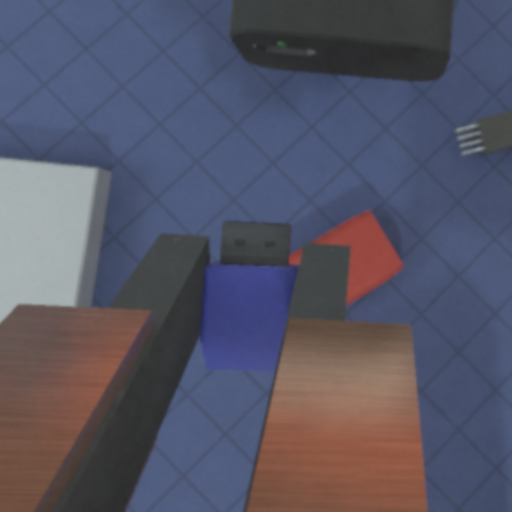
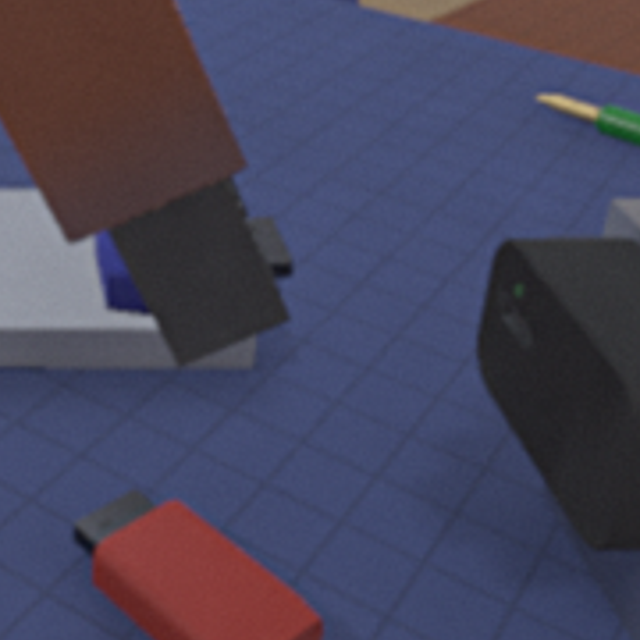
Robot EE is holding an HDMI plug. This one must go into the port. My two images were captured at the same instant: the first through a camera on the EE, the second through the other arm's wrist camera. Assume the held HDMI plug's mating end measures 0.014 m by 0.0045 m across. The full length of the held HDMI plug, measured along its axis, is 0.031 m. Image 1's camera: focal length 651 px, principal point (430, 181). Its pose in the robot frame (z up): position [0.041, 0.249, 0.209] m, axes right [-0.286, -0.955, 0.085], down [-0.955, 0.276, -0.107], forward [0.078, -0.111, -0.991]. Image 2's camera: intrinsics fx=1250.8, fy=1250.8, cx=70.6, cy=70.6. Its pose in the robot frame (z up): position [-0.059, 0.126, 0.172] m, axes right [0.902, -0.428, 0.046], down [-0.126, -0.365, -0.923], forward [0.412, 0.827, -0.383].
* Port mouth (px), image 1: (285, 50)
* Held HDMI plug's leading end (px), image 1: (258, 222)
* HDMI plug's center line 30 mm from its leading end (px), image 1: (248, 363)
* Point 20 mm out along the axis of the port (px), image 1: (277, 131)
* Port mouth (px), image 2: (514, 317)
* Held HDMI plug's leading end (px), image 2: (282, 249)
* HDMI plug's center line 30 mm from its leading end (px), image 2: (103, 265)
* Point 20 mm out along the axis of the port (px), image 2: (402, 319)
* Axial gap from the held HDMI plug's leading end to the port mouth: 0.043 m
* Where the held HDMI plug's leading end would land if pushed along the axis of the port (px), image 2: (529, 248)
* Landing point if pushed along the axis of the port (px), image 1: (276, 31)
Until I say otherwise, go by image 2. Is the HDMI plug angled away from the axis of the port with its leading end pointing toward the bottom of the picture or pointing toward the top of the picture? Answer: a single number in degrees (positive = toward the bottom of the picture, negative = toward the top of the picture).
-4.4
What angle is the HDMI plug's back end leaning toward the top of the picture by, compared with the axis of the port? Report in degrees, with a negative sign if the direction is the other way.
-4.4
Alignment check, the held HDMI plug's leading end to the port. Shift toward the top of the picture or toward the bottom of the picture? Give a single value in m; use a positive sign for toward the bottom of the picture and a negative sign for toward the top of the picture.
0.012
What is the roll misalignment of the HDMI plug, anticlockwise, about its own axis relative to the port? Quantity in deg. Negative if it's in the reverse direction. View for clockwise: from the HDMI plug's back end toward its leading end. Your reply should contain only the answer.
-2.1
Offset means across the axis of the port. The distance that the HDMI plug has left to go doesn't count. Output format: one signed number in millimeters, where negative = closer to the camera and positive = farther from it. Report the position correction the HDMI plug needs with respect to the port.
7
